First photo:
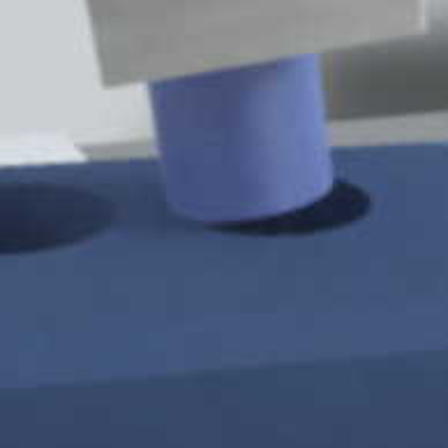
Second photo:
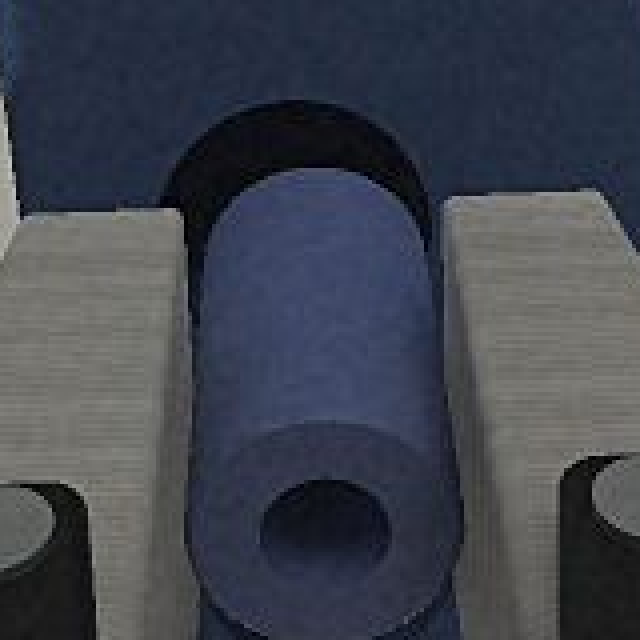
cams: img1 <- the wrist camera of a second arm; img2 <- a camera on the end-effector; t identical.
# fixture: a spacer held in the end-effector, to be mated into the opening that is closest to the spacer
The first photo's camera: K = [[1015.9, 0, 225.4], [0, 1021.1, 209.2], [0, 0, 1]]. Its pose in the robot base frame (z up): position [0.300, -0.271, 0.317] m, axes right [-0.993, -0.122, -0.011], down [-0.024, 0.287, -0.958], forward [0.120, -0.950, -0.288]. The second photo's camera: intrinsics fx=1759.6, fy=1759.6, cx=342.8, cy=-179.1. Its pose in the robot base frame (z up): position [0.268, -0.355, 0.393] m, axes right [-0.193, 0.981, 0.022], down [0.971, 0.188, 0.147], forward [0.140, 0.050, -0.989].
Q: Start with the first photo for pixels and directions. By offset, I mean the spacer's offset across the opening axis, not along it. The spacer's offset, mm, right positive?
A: -1.5 mm

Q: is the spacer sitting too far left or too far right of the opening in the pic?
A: too far left
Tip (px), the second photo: (315, 267)
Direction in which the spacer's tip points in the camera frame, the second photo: [-0.04, -0.29, 0.96]
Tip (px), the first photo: (249, 191)
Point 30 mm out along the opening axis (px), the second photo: (322, 503)
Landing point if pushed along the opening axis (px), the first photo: (249, 205)
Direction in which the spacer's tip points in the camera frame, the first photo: [0.15, 0.94, 0.31]

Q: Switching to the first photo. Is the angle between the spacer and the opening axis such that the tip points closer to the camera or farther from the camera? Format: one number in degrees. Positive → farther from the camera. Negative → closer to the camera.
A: -1

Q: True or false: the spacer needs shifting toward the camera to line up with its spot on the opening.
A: False

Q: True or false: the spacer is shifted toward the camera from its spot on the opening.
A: True

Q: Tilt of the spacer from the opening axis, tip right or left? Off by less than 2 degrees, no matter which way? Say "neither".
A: Right

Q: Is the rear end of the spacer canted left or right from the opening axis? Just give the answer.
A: Left
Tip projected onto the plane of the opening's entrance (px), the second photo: (314, 259)
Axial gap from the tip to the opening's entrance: 1.1 mm
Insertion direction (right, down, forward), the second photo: [-0.07, -0.15, 0.99]
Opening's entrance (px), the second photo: (294, 233)
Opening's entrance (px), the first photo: (268, 199)
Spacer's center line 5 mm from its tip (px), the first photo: (240, 129)

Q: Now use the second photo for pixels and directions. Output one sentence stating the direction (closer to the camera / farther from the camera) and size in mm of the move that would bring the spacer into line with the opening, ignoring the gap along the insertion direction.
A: Move it 1.8 mm closer to the camera.
